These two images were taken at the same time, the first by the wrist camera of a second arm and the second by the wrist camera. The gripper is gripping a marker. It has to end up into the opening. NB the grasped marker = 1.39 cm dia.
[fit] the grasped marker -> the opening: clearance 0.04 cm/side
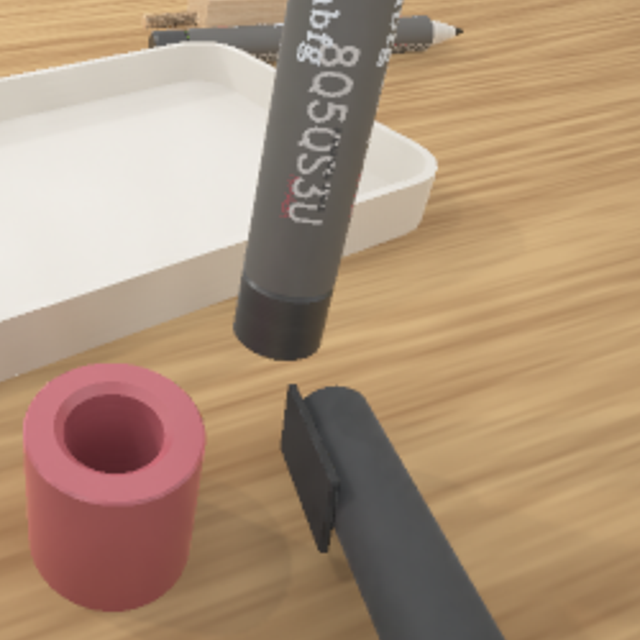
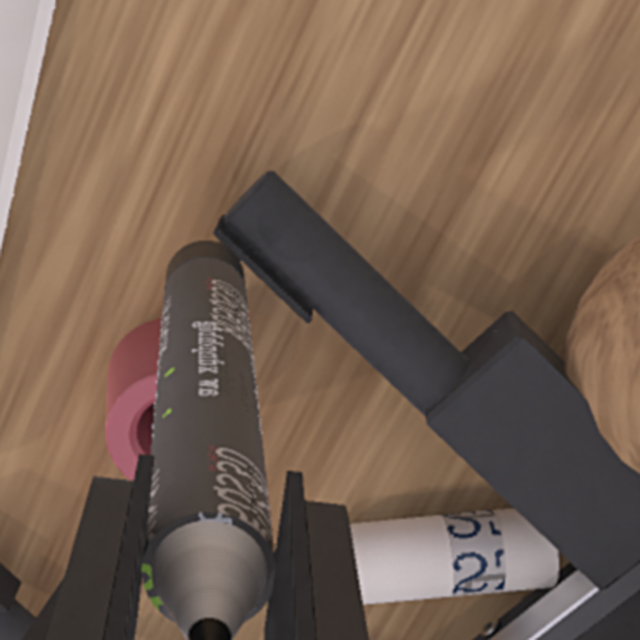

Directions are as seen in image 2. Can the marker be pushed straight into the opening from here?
No. Tilt the marker's tail end 2° to the right and 5° away from the viewer, pivoting on its leading end. Move the marker 8.1 mm to the left and 31.1 mm away from the viewer. Then slide it straight in.
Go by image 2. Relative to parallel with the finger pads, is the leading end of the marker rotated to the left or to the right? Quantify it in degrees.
2° left
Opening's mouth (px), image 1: (114, 425)
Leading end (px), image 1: (275, 338)
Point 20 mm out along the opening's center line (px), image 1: (118, 319)
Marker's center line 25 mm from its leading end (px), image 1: (303, 200)
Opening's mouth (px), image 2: (175, 435)
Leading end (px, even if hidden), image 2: (204, 277)
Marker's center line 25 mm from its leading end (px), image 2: (205, 320)
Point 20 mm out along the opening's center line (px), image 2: (178, 488)
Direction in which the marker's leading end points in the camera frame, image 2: [0.06, -0.38, 0.92]
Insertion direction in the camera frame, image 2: [0.02, -0.46, 0.89]
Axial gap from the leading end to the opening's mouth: 0.7 mm
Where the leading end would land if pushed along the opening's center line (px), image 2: (204, 275)
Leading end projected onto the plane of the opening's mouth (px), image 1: (274, 341)
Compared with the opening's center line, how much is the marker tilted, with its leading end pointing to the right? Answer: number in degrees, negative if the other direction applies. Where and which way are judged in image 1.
-1
